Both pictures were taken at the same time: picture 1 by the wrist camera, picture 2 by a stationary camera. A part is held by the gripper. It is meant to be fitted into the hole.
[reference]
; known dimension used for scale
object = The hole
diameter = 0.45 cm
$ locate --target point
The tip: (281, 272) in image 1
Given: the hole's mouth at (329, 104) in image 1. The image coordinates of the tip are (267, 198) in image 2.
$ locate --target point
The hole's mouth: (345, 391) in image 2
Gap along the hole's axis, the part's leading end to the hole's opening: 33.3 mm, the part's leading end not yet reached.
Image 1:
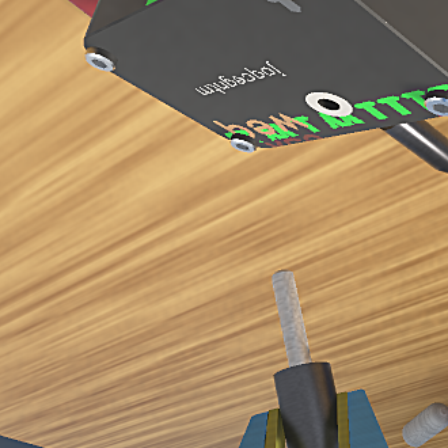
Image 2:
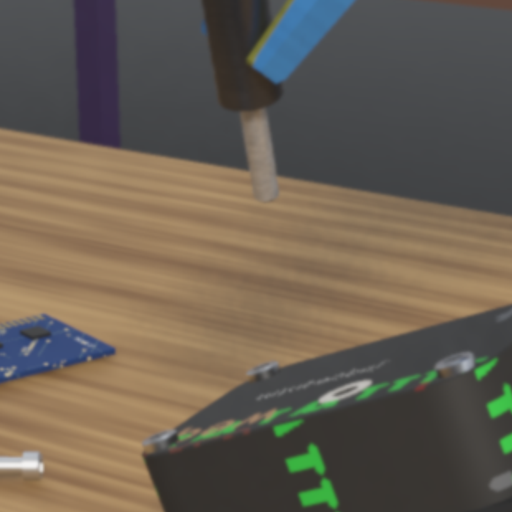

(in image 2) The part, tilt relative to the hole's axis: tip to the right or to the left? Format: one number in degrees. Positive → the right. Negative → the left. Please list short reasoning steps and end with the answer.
Tip at (267, 198)
30 mm back along its center line: (239, 23)
If it were straight, that would be at (198, 15)
The difference has a component of 34.2 px to the right
At about 6.62 px/mm, that's 34.2 / 6.62 = 5.2 mm
Its tail end leans asin(5.2 / 30) = 10° that way, so its tip points to the left
=> -10

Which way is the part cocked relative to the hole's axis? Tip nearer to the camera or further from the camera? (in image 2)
Further

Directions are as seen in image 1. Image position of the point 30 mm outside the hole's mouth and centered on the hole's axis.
(285, 253)

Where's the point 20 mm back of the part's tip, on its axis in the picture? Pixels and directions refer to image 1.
(304, 381)

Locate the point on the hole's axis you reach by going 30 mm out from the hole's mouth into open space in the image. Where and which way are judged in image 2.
(279, 215)

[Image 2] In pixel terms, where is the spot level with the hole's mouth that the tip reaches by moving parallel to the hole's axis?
(339, 394)

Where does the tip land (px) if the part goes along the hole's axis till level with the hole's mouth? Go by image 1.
(329, 106)

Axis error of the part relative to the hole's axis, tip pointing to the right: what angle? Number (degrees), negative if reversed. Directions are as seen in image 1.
-26
